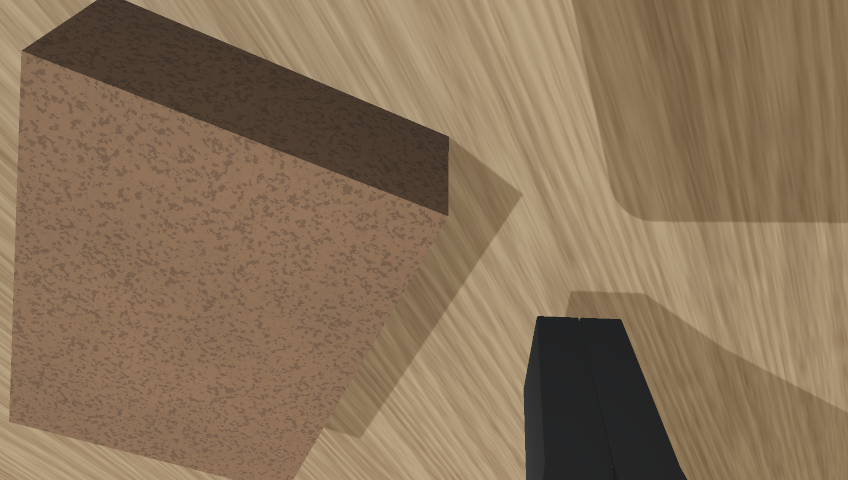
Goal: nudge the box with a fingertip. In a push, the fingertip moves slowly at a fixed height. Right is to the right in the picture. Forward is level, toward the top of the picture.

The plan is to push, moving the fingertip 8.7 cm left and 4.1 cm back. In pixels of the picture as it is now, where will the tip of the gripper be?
(168, 465)

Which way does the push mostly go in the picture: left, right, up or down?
left

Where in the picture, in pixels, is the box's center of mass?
(213, 289)

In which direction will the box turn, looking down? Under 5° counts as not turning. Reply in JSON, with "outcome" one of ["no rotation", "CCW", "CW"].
{"outcome": "CW"}

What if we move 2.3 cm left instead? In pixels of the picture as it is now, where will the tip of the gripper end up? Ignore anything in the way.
(448, 353)
